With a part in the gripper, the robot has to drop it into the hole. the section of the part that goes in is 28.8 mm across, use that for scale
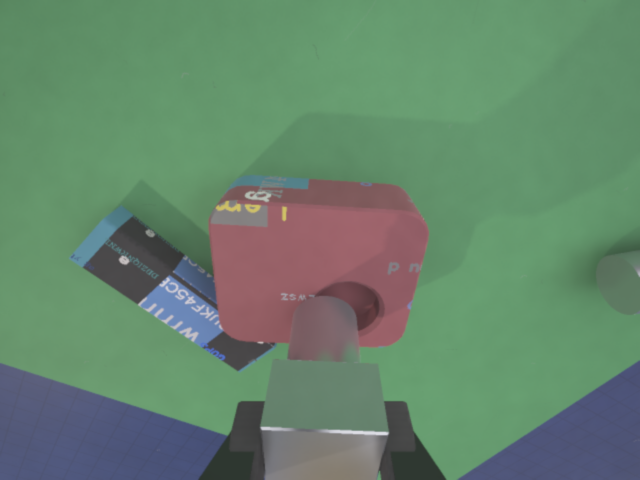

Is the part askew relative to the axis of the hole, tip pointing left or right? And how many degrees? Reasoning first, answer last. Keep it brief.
Tip at (324, 321)
50 mm back along its center line: (322, 430)
If it were straight, that would be at (325, 429)
The difference has a component of 2.9 px left
At about 3.13 px/mm, that's 2.9 / 3.13 = 0.9 mm
Its rear end leans asin(0.9 / 50) = 1° that way, so its tip points right
Answer: 1 deg right
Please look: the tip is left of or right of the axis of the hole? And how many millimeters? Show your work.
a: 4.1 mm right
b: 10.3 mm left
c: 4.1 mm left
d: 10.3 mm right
Tip at (324, 321), hole at (346, 311)
Gap along the axis ≈ 2.0 mm
Pushed straight in, it lands at (324, 318)
Its miss has a component of 22.8 px left
Scale that way ≈ 2.22 px/mm
Offset = 22.8 / 2.22 = 10.3 mm
Answer: b
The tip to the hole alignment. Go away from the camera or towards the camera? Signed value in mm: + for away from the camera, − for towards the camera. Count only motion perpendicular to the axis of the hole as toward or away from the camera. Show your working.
Tip at (324, 321), hole at (346, 311)
Gap along the axis ≈ 2.0 mm
Pushed straight in, it lands at (324, 318)
Its miss has a component of 5.3 px away from the camera
Scale that way ≈ 1.7 px/mm
Offset = 5.3 / 1.7 = 3.1 mm
Answer: -3.1
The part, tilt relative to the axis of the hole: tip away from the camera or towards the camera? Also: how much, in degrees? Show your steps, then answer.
Tip at (324, 321)
50 mm back along its center line: (322, 430)
If it were straight, that would be at (325, 429)
The difference has a component of 0.8 px away from the camera
At about 1.87 px/mm, that's 0.8 / 1.87 = 0.4 mm
Its rear end leans asin(0.4 / 50) = 0° that way
Answer: 0 deg
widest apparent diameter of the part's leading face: 64 px
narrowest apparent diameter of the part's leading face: 48 px
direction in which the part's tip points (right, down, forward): [0.02, -0.51, 0.86]
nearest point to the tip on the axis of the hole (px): (347, 314)
